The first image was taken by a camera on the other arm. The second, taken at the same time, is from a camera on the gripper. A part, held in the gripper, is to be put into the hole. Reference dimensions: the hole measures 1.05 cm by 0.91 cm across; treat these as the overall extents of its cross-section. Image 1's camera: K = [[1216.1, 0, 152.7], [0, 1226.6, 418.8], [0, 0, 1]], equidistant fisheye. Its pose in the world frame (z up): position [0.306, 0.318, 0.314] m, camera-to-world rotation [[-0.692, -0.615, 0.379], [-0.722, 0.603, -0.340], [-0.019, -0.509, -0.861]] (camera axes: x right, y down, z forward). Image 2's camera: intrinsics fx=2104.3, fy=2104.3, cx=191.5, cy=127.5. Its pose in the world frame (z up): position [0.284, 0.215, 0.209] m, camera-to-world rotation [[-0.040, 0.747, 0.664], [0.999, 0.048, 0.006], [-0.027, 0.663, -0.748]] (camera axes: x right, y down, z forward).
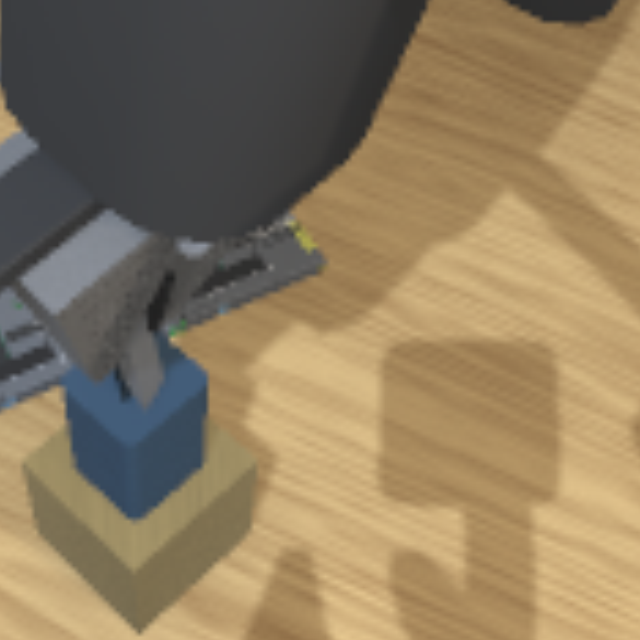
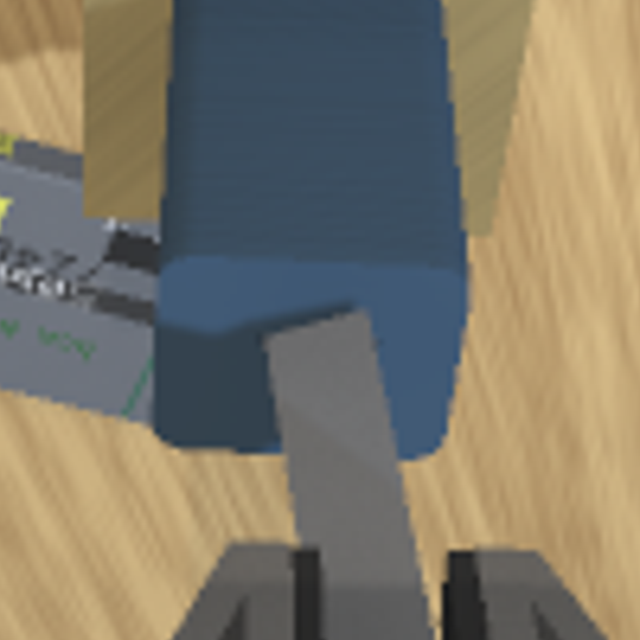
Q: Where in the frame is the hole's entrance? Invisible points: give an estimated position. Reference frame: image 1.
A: (131, 381)

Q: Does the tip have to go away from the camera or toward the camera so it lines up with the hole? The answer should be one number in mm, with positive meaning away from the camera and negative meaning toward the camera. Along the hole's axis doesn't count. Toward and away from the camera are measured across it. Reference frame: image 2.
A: 5

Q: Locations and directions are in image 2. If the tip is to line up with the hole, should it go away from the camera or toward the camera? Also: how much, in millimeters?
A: away, 5 mm

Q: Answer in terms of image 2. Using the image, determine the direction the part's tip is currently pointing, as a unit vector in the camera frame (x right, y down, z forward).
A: [-0.09, -0.68, 0.73]

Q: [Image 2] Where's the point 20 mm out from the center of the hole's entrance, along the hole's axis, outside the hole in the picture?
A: (320, 562)

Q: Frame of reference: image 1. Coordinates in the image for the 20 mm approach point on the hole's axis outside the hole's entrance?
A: (127, 328)

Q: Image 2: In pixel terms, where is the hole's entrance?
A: (316, 364)

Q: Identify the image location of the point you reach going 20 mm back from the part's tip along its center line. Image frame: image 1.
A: (132, 344)

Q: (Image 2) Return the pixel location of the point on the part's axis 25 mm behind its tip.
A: (371, 603)

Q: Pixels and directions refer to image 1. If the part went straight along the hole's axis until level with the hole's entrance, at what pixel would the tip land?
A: (145, 394)

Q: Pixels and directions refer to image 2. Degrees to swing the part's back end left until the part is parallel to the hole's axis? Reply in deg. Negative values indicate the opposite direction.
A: 7

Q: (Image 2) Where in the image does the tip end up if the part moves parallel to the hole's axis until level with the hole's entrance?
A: (322, 326)

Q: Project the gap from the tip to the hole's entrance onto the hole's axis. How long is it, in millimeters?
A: 2 mm

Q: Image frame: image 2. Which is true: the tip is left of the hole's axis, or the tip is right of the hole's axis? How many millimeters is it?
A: right, 1 mm

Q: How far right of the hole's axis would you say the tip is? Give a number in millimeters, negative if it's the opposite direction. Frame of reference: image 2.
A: 1

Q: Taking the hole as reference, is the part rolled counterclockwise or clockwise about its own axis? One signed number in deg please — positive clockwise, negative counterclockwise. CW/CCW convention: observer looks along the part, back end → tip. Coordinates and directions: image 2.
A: -19

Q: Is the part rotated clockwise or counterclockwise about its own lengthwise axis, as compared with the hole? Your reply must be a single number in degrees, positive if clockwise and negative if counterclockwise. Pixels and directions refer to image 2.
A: -19

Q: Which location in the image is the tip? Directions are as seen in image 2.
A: (323, 341)

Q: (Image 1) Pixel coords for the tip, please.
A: (144, 390)
